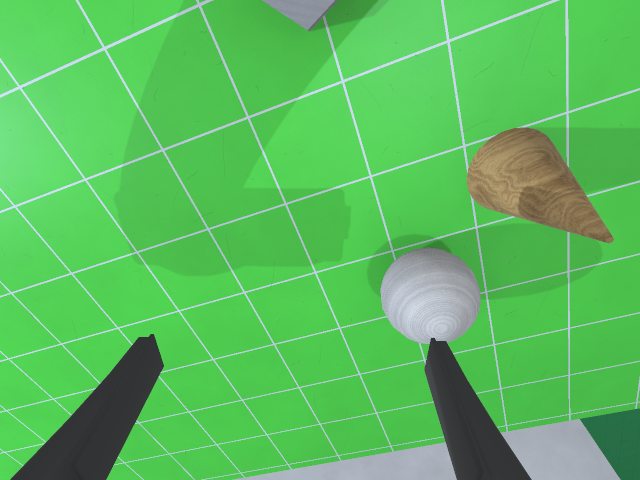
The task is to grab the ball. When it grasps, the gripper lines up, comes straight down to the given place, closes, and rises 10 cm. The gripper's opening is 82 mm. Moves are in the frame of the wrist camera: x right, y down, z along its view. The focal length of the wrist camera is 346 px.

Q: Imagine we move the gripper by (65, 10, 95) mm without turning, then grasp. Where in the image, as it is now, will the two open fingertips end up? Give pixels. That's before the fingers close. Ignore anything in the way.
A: (346, 315) and (487, 317)

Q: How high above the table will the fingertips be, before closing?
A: 30 mm

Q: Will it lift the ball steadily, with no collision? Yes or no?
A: Yes

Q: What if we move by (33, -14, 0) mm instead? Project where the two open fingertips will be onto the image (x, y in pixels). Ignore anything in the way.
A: (267, 305) and (536, 308)

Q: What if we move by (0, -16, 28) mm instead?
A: (193, 286) and (404, 288)
